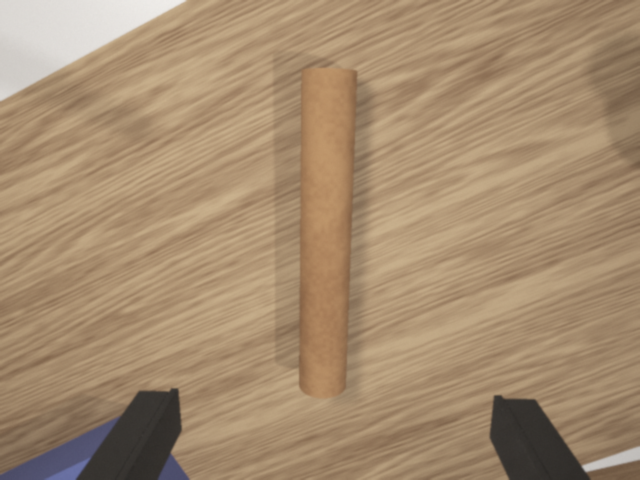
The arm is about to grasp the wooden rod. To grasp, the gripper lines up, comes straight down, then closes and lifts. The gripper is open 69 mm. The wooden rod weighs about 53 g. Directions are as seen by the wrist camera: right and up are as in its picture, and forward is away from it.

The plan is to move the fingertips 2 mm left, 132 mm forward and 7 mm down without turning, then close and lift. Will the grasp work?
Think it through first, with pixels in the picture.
Open fingertips: [254, 328] and [391, 330]
Their height above the table: 29 mm
Way in: clear.
Between the pads: nothing. They close 3 mm short of it.
Answer: No

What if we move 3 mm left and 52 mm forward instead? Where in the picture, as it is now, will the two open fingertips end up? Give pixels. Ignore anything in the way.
[216, 353] and [423, 357]
